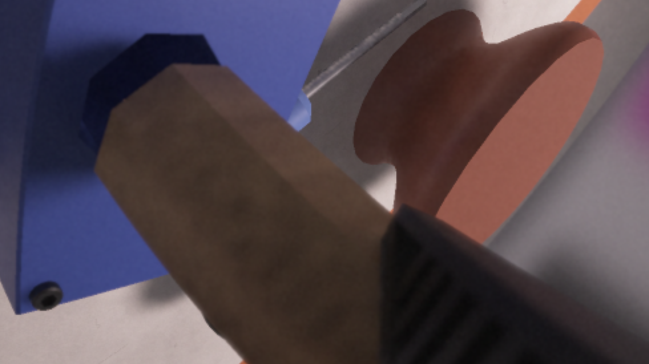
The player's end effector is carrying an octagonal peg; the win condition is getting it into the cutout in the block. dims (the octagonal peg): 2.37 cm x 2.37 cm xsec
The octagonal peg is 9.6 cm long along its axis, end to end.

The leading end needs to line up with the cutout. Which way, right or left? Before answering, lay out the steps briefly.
Leading end at (169, 131), cutout at (154, 103)
Gap along the axis ≈ 6.3 mm
Pushed straight in, it lands at (149, 106)
Its miss has a component of 5.9 px left
Scale that way ≈ 6.54 px/mm
Offset = 5.9 / 6.54 = 0.9 mm
Answer: right

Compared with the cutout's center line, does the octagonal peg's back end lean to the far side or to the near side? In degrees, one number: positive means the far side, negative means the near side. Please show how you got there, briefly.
Leading end at (169, 131)
30 mm back along its center line: (307, 280)
If it were straight, that would be at (299, 283)
The difference has a component of 3.2 px to the far side
At about 3.0 px/mm, that's 3.2 / 3.0 = 1.1 mm
Its back end leans asin(1.1 / 30) = 2° that way, so its leading end points to the near side
Answer: 2

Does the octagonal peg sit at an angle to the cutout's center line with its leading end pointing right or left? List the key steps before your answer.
Leading end at (169, 131)
30 mm back along its center line: (307, 280)
If it were straight, that would be at (299, 283)
The difference has a component of 8.3 px right
At about 8.31 px/mm, that's 8.3 / 8.31 = 1.0 mm
Its back end leans asin(1.0 / 30) = 2° that way, so its leading end points left
Answer: left
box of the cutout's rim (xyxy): [79, 33, 222, 167]
